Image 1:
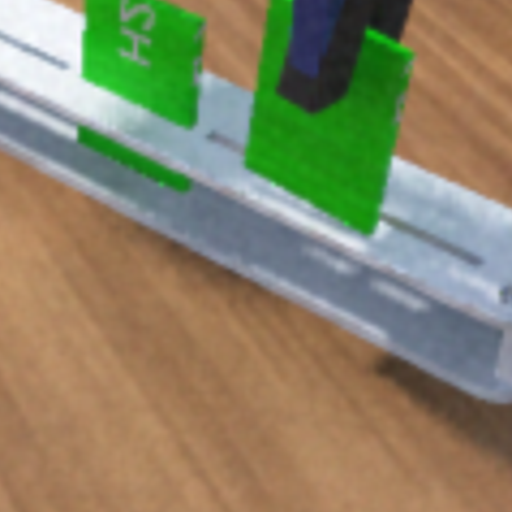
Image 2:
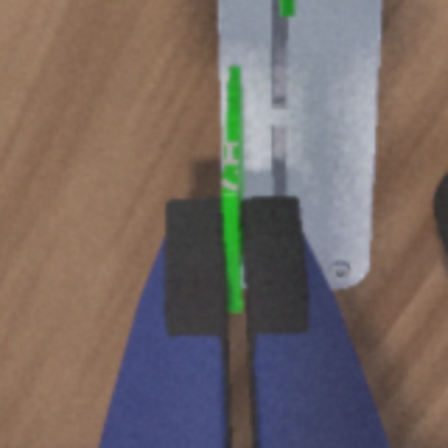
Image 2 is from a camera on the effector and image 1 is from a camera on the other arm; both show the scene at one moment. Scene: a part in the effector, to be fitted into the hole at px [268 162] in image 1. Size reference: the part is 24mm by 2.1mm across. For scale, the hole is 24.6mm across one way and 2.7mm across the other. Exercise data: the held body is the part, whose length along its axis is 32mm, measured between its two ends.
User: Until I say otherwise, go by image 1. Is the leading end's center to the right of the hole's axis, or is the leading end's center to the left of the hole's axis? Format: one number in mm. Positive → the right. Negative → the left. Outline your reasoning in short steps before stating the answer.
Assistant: Leading end at (308, 199), hole at (268, 162)
Gap along the axis ≈ 2.3 mm
Pushed straight in, it lands at (306, 212)
Its miss has a component of 43.8 px to the right
Scale that way ≈ 6.39 px/mm
Offset = 43.8 / 6.39 = 6.9 mm
Final answer: 6.9
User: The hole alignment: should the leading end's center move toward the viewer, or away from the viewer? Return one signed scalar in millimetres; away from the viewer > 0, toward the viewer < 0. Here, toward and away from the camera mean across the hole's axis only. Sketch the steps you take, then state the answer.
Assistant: Image 1: leading end at (308, 199), hole at (268, 162)
Image 2: leading end at (236, 121), hole at (279, 47)
Let g be the gap along the axis, d the offset away from image 1's camera, and s the offset to the right in image 1
s ≈ 6.9 mm
In image 1 it looks -4.9 mm out along the axis: 0.86 g + 0.5 d - 0.01 s = -4.9
In image 2 it looks -9.0 mm across the axis (right is positive): 0.89 d + 0.45 s = -9.0
Solving: g = 2.3 mm, d = -13.6 mm
Final answer: 13.6
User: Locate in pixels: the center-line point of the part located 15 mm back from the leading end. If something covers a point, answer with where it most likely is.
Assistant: (323, 118)
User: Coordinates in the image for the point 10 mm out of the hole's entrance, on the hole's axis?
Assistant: (275, 107)
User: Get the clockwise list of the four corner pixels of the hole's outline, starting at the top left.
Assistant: (203, 137), (214, 131), (335, 189), (325, 195)
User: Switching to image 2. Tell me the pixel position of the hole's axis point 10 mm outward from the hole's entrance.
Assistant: (283, 77)
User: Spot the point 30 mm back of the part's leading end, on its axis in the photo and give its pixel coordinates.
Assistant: (232, 246)
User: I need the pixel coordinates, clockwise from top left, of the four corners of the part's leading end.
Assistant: (228, 64), (240, 64), (244, 174), (232, 174)
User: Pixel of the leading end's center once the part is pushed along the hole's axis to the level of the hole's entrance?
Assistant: (236, 114)
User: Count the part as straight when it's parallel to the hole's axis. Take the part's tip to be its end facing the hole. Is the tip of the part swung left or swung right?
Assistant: It's swung right.
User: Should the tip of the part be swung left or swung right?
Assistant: It should be swung left.
